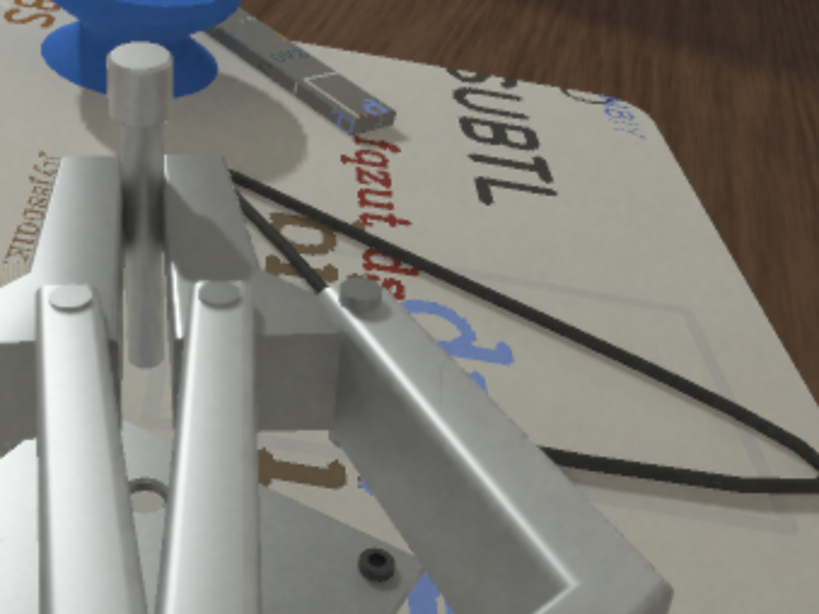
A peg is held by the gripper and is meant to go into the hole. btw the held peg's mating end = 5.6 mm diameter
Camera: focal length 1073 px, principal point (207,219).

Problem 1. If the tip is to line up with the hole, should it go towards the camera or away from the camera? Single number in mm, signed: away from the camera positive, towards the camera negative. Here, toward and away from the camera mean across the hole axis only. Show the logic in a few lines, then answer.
Tip at (146,356), hole at (143,495)
Gap along the axis ≈ 24.2 mm
Pushed straight in, it lands at (148,477)
Its miss has a component of 17.2 px away from the camera
Scale that way ≈ 4.24 px/mm
Offset = 17.2 / 4.24 = 4.1 mm
Answer: -4.1

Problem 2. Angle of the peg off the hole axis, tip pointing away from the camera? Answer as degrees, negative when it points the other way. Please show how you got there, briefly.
If it were straight, the peg would be seen about 55° from end-on
It's seen about 47° from end-on
Its tail end leans 55 - 47 = 8° towards the camera, so its tip points away from the camera
Answer: 8
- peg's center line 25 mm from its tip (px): (143,223)
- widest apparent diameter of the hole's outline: 44 px
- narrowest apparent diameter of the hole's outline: 30 px
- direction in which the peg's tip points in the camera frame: [-0.02, 0.82, 0.58]
